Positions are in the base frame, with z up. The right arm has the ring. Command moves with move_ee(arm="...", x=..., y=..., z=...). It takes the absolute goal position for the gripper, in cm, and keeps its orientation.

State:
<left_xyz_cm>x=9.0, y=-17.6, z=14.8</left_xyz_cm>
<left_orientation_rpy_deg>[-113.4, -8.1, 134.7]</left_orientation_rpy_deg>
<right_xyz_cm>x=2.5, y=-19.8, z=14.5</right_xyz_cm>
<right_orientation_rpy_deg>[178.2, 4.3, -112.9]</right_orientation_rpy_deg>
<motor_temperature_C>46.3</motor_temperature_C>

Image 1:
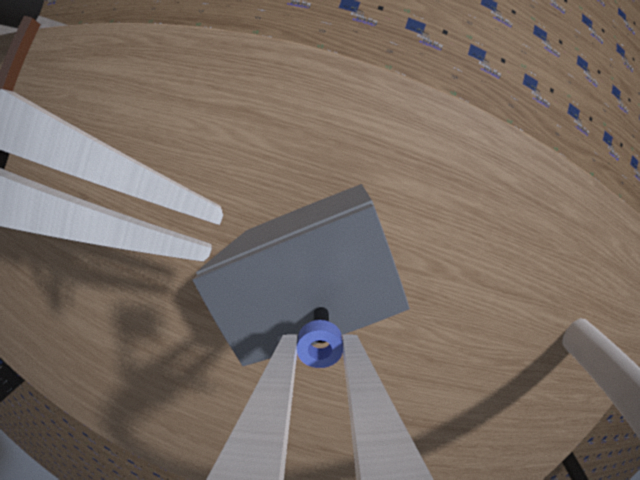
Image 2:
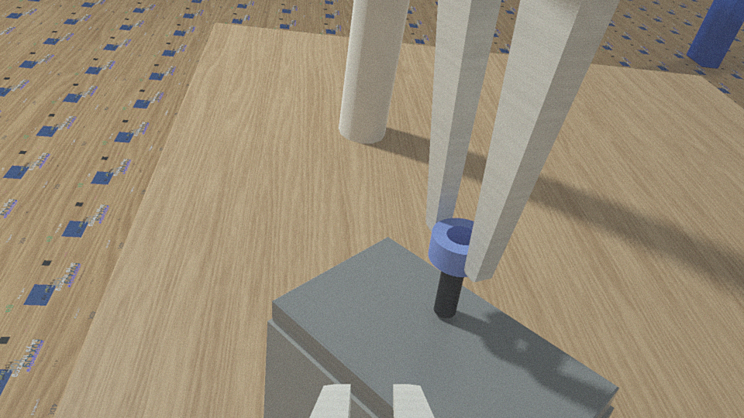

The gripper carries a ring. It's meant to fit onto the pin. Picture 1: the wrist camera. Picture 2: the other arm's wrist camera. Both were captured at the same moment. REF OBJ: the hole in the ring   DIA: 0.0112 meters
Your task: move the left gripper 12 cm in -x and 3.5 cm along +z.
move_ee(arm="left", x=-3.0, y=-17.6, z=18.3)
